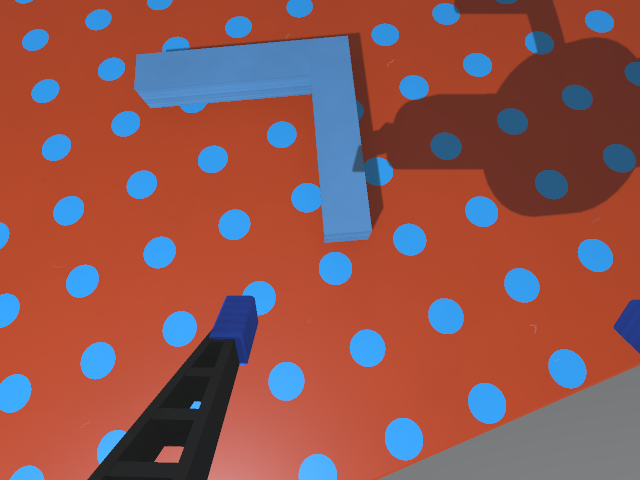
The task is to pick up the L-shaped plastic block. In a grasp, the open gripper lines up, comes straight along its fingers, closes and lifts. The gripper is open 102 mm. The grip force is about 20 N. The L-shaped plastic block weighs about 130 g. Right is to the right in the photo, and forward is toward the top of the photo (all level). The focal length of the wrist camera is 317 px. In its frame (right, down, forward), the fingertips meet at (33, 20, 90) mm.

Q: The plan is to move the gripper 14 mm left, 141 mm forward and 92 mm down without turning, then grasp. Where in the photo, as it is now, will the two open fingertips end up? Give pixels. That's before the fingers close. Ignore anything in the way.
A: (276, 100) and (428, 99)

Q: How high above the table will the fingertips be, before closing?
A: 13 mm

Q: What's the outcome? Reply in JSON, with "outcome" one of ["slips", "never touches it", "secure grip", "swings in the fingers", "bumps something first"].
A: {"outcome": "secure grip"}
